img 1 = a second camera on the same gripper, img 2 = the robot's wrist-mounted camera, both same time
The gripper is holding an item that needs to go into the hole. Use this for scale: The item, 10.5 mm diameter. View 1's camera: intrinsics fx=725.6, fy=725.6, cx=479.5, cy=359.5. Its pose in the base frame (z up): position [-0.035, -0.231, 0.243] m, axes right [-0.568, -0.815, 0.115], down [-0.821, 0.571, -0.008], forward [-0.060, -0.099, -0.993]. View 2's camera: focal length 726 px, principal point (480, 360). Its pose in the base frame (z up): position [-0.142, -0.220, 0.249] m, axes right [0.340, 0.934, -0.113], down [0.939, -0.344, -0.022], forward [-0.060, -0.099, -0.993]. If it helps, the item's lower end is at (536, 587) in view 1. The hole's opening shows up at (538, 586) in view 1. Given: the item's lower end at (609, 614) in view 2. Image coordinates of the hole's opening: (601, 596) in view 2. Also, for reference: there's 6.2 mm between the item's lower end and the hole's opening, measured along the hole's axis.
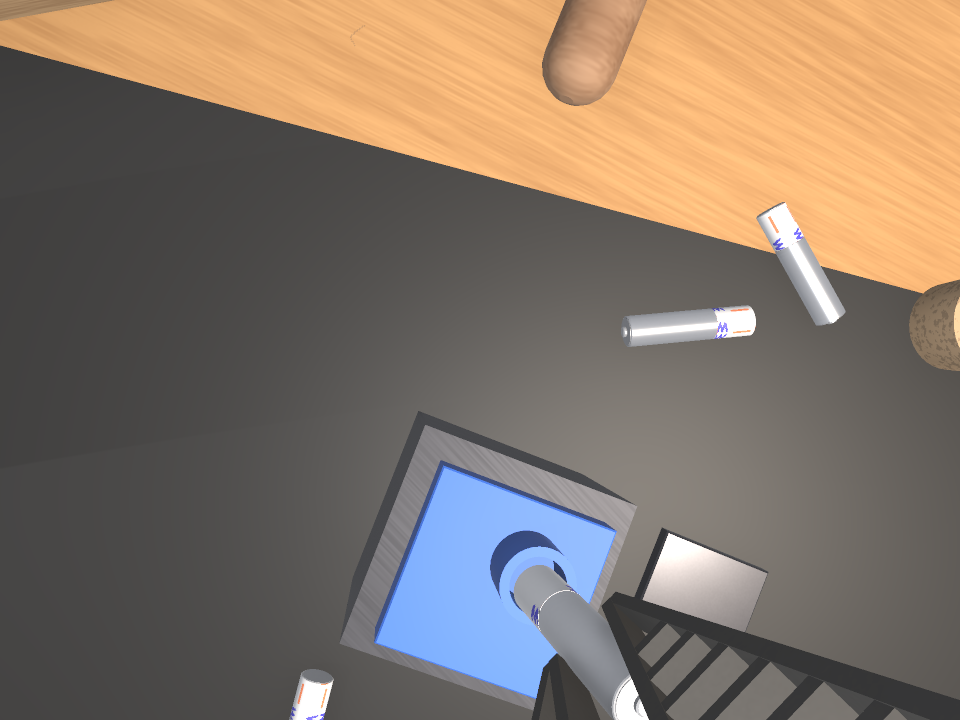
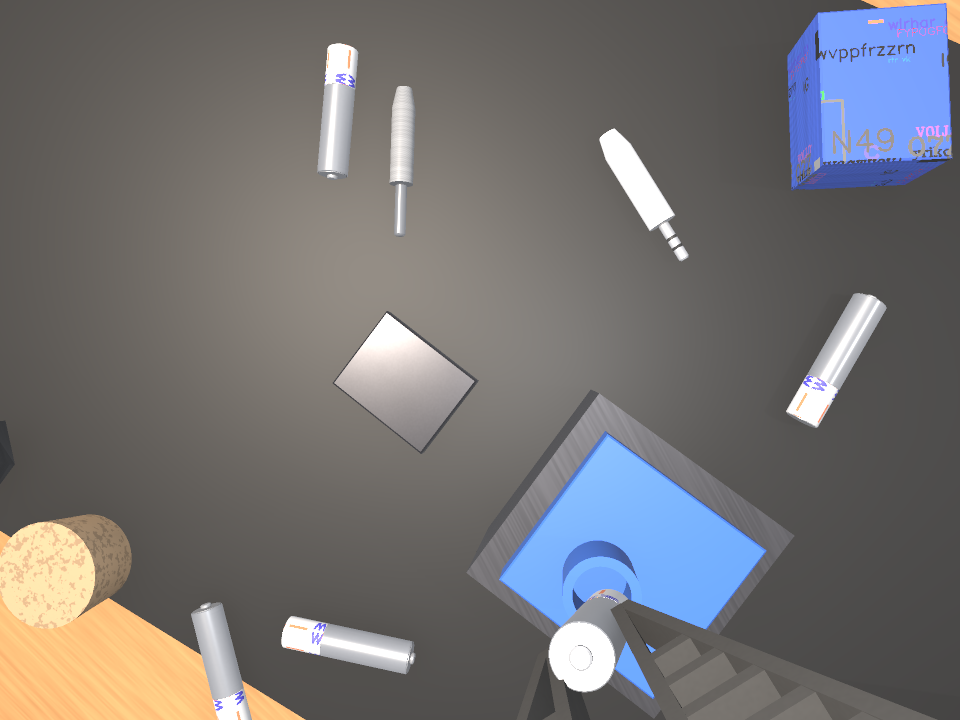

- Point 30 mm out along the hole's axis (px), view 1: (570, 636)
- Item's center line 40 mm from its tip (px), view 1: (630, 688)
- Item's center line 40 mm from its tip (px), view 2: (584, 651)
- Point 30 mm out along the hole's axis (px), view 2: (610, 646)
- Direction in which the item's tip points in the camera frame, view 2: [0.27, 0.18, 0.95]
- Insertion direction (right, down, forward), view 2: [0.11, 0.02, 0.99]
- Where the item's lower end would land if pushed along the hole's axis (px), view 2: (607, 605)
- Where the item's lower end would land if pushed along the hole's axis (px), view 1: (530, 579)

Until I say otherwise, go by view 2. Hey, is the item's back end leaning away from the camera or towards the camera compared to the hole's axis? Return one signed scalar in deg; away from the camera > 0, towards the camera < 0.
-11

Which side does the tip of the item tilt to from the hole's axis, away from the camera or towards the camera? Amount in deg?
Away, 11 deg

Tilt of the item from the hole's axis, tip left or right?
Right

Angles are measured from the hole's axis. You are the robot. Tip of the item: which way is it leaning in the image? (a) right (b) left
a

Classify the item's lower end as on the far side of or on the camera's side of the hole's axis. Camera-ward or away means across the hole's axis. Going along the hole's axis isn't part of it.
Far side
